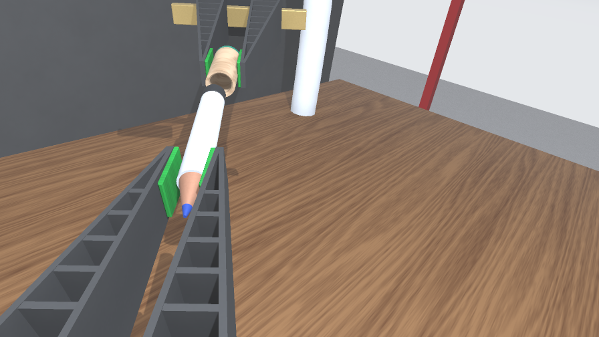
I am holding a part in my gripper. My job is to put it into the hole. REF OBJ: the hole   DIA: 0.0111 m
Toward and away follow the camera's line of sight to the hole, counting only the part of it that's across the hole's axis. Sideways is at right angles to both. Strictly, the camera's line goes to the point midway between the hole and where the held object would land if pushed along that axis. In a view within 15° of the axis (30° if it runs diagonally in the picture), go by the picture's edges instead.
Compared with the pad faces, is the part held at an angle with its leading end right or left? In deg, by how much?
5° left

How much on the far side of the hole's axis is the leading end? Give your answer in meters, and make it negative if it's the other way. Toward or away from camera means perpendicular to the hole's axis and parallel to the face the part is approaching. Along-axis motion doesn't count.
-0.002

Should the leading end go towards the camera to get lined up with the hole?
no

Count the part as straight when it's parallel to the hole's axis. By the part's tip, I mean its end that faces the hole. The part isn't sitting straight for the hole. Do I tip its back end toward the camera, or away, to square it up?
Away

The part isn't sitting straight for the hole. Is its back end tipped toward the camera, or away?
Toward

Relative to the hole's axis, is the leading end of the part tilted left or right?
left

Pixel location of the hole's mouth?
(220, 84)

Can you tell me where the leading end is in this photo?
(214, 93)

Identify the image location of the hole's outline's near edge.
(223, 74)

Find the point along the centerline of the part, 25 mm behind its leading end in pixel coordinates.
(208, 118)

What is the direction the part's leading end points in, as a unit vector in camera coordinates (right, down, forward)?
[-0.08, -0.57, 0.82]

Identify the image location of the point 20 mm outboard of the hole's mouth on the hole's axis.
(215, 102)

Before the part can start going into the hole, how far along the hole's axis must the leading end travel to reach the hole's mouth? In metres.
0.016 m

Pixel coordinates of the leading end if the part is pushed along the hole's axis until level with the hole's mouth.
(219, 79)
